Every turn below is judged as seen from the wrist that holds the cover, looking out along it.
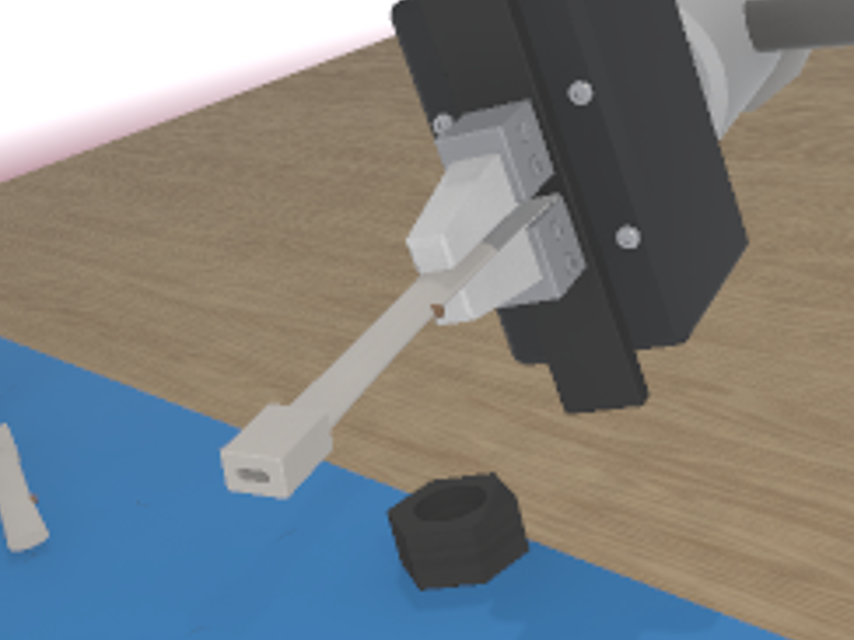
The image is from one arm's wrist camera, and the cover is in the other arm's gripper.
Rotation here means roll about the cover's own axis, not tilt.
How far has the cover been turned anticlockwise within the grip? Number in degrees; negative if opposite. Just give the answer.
14
